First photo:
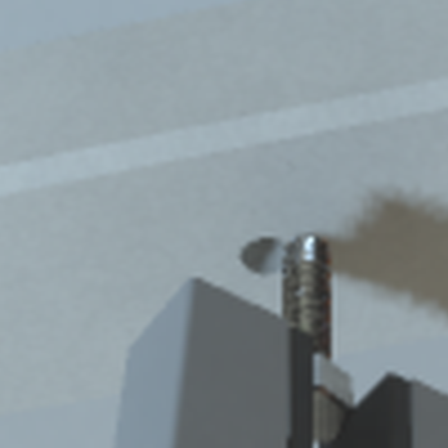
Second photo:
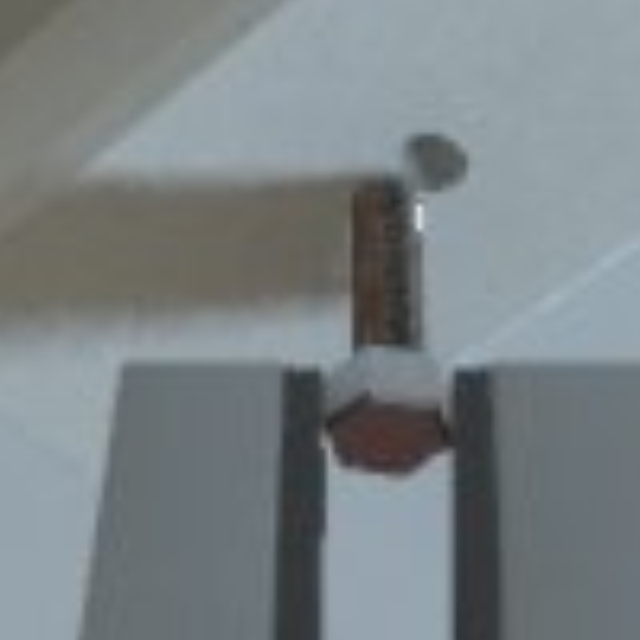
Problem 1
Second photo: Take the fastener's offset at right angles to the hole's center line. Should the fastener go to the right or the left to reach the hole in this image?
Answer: The right

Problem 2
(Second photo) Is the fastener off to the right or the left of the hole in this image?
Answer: The left

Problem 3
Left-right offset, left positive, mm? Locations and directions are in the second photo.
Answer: 2.2 mm

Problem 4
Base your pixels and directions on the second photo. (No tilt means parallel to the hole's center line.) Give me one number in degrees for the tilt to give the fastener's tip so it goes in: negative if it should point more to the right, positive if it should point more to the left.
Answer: -3.0°

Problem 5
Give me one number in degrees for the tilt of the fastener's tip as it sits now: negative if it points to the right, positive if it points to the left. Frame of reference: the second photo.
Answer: +3.0°

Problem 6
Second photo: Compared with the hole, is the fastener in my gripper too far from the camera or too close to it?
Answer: It's too far from the camera.

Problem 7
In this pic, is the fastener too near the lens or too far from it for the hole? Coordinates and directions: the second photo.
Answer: Too far

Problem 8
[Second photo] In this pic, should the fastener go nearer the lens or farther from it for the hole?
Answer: Nearer
